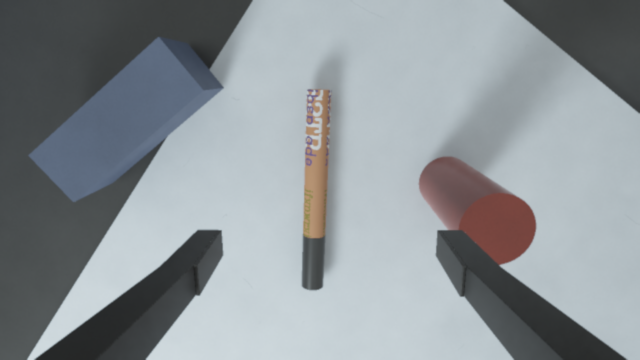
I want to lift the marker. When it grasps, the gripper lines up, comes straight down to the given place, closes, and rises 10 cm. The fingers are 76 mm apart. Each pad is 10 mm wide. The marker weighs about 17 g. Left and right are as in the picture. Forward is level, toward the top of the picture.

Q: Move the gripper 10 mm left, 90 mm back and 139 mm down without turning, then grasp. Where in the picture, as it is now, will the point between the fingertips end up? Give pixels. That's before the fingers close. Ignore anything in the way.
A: [314, 282]

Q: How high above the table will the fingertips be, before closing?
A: 6 mm

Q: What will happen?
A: It's held firmly, and lifts cleanly.

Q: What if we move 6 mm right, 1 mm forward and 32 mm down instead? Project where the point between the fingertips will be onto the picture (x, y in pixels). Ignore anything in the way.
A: [343, 212]

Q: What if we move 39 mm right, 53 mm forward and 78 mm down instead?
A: [405, 85]

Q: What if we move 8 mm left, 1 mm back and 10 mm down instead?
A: [306, 234]

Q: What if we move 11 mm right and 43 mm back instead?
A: [358, 348]

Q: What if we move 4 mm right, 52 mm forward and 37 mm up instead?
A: [345, 100]

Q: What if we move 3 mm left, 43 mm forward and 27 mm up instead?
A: [320, 132]

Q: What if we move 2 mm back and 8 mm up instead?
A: [328, 258]

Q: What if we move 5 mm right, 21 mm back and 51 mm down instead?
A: [339, 242]
